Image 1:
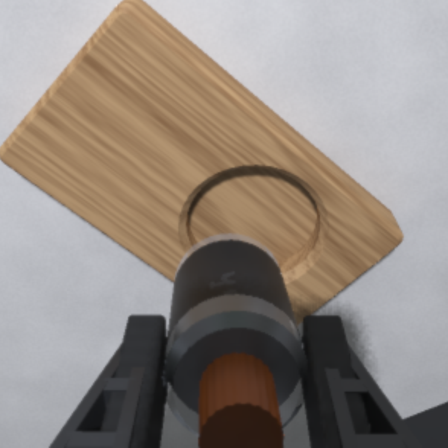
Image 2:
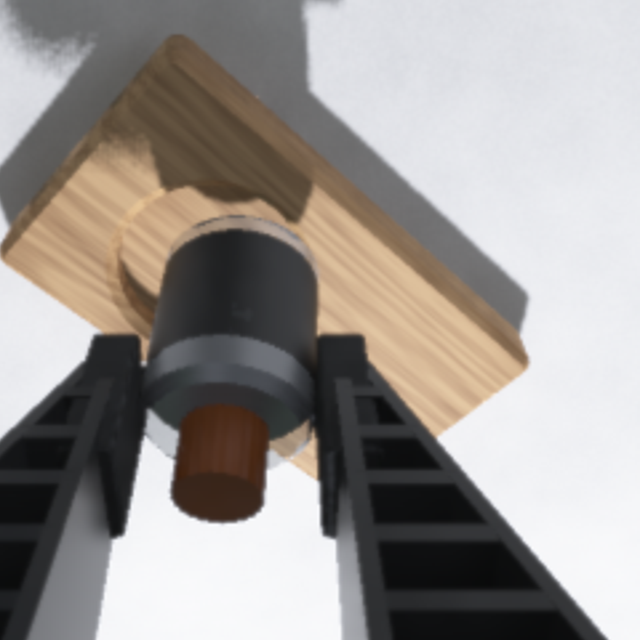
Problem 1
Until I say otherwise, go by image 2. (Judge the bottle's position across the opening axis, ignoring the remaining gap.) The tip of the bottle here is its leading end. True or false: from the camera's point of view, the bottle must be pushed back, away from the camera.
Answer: True

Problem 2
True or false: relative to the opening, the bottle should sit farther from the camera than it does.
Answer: True

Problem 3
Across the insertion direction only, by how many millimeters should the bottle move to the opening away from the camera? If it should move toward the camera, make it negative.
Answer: +8.4 mm

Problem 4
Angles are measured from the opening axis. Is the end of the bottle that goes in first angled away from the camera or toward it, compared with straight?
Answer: toward

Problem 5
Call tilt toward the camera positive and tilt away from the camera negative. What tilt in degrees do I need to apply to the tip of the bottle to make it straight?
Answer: -13°

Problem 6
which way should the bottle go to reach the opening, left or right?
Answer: left

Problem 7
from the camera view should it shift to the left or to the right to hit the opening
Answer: to the left

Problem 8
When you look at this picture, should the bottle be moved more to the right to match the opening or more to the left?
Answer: left
